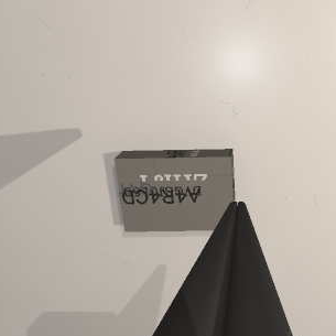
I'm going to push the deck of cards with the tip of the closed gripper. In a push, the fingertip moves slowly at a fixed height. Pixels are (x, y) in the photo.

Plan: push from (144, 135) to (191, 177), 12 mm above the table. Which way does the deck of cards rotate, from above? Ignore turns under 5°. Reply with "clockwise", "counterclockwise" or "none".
clockwise
